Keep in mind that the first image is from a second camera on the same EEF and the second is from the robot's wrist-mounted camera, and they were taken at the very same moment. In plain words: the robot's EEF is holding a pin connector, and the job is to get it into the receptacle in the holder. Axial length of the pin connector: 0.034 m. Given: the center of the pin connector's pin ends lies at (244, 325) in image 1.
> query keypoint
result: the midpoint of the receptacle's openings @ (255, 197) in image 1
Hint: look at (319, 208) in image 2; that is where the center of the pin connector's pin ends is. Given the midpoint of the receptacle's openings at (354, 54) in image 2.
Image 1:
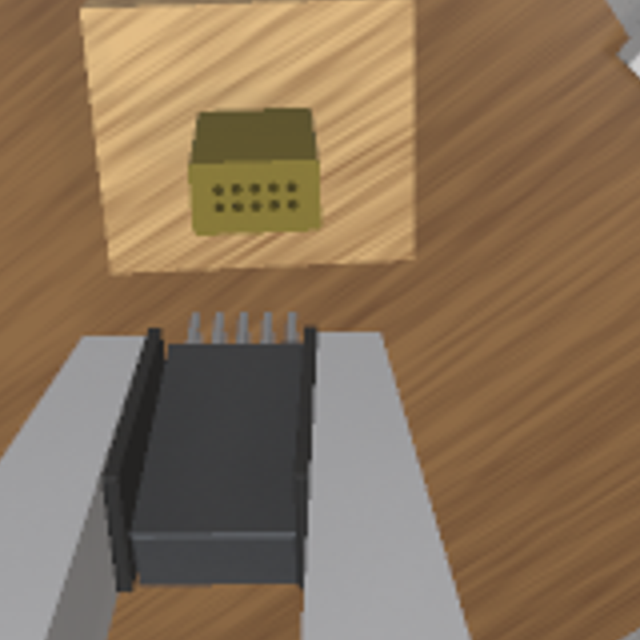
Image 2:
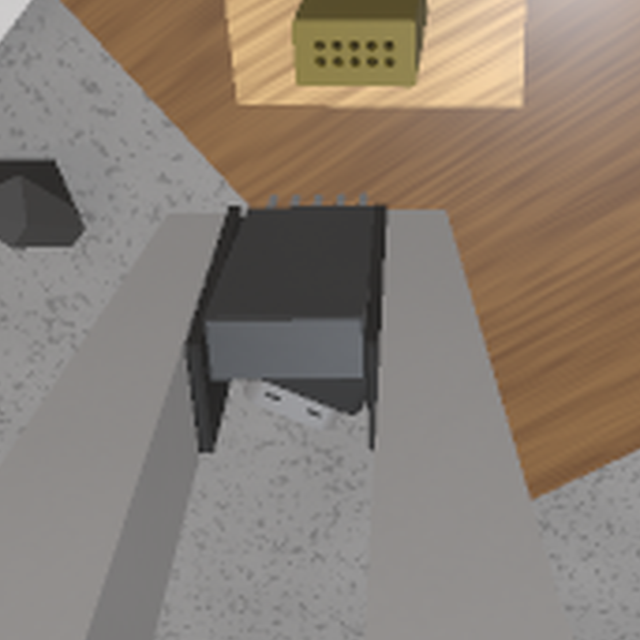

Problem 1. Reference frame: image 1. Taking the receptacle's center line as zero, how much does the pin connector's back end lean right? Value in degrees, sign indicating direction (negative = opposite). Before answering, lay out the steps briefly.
Tip at (244, 325)
30 mm back along its center line: (220, 525)
If it were straight, that would be at (240, 475)
The difference has a component of 18.8 px left
At about 11.84 px/mm, that's 18.8 / 11.84 = 1.6 mm
Its back end leans asin(1.6 / 30) = 3° that way, so its tip points right
Answer: -3

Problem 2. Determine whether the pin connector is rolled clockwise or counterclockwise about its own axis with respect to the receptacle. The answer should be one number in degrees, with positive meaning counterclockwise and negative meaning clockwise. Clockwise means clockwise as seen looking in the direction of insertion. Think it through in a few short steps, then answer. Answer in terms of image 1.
Across its tip, its midline runs from (192, 326) to (297, 324)
Matched to the receptacle, that would run from (192, 326) to (297, 324)
So it's rolled about 0°
Answer: 0

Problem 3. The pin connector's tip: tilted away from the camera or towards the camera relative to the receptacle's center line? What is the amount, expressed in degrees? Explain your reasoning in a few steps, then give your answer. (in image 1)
If it were straight, the pin connector would be seen about 25° from end-on
It's seen about 35° from end-on
Its back end leans 35 - 25 = 10° away from the camera, so its tip points towards the camera
Answer: Towards, 10°
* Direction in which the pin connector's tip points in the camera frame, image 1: [0.00, -0.58, 0.81]
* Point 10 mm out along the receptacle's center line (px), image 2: (346, 82)
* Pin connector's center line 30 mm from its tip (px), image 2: (291, 327)
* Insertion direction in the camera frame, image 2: [0.07, -0.52, 0.85]
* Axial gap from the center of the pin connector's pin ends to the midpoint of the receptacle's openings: 43.4 mm
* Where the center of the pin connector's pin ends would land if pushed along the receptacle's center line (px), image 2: (360, 57)
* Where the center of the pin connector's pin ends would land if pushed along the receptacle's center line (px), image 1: (248, 194)
